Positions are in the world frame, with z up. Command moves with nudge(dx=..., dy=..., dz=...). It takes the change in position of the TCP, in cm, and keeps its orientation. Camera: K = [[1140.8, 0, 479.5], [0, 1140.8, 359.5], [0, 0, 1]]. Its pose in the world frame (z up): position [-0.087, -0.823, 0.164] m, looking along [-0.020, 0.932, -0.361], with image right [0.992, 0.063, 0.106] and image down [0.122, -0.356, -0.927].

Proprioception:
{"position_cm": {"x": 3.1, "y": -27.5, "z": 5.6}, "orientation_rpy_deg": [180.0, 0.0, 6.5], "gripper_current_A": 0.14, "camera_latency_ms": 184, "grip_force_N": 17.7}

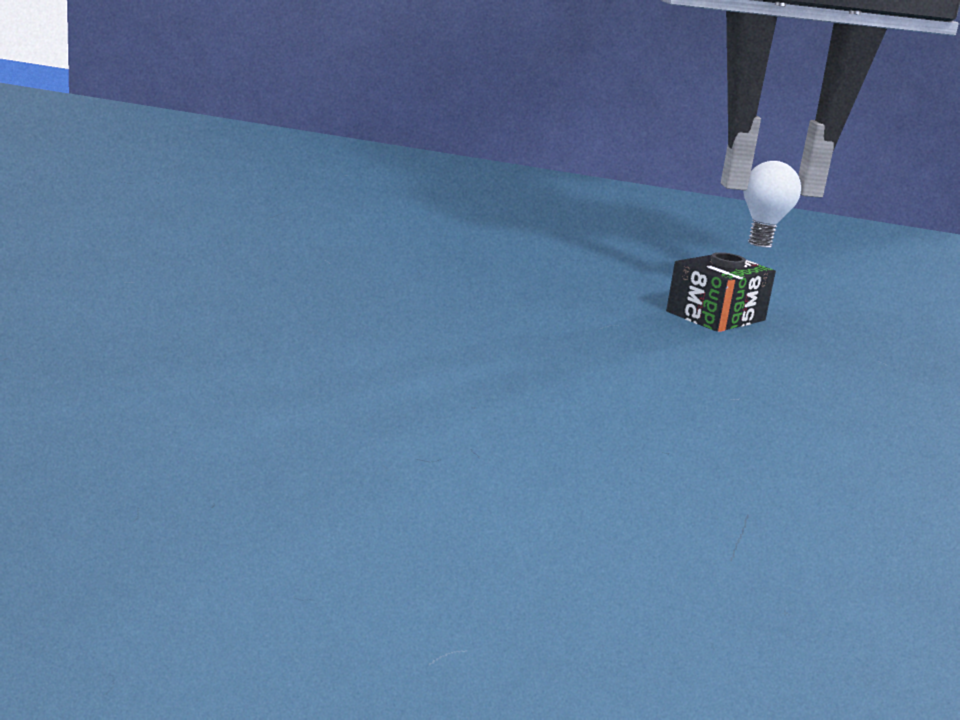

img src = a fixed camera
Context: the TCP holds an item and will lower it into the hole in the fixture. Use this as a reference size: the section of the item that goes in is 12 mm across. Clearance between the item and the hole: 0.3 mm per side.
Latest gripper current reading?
0.14 A

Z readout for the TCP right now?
5.6 cm

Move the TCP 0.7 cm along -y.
nudge(dx=0.0, dy=-0.7, dz=0.0)
